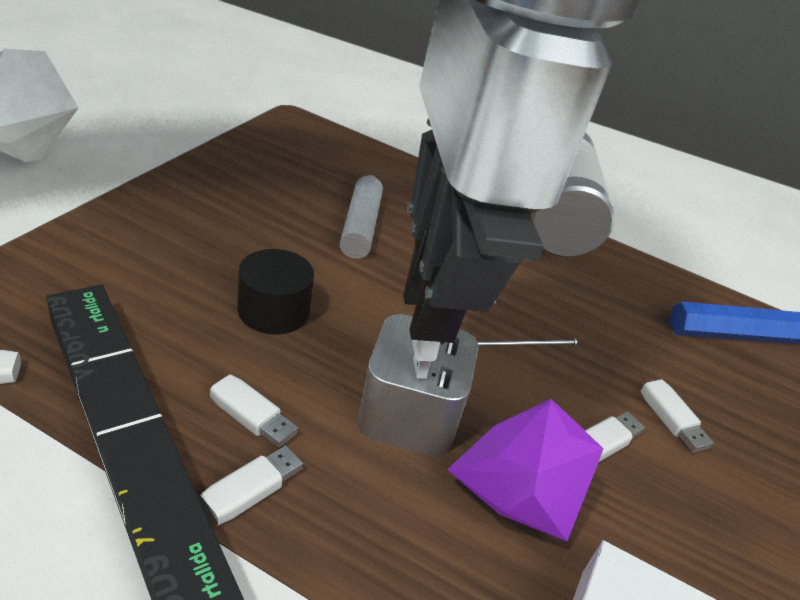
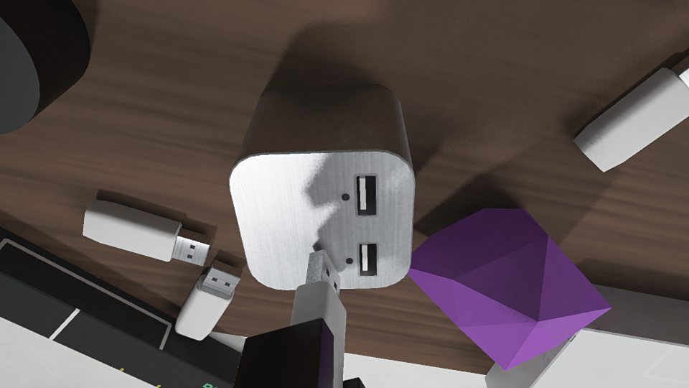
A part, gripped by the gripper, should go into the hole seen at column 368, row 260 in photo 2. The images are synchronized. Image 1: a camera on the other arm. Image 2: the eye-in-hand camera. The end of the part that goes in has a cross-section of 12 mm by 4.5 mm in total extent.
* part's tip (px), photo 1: (419, 368)
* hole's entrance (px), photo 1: (445, 378)
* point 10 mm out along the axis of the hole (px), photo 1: (449, 362)
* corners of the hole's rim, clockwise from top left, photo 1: (442, 367), (452, 370), (448, 389), (437, 386)
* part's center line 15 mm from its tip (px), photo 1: (425, 344)
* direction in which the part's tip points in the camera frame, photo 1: [-0.14, 0.74, 0.65]
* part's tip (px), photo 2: (325, 265)
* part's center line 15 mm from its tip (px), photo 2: (320, 309)
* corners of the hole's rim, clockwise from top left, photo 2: (358, 243), (376, 243), (376, 275), (360, 275)
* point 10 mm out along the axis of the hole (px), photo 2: (369, 287)
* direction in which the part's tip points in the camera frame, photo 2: [0.04, -0.61, 0.79]
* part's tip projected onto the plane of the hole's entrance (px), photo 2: (325, 261)
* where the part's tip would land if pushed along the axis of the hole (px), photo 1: (419, 371)

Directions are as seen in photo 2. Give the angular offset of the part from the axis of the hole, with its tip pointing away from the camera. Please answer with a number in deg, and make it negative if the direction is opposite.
-1.8

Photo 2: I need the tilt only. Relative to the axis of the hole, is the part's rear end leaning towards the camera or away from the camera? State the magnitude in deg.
away, 1.8 deg

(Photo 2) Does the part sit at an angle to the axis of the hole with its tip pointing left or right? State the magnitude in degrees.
right, 1.7 deg

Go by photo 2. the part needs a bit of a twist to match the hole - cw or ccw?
cw

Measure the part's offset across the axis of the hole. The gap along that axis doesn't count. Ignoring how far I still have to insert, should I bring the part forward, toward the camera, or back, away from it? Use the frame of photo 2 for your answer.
I should bring it forward.

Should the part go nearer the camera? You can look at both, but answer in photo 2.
Yes

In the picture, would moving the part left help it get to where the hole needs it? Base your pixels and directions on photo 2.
No

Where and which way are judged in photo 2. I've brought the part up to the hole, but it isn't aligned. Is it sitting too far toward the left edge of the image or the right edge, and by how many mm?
The left edge, 11.8 mm
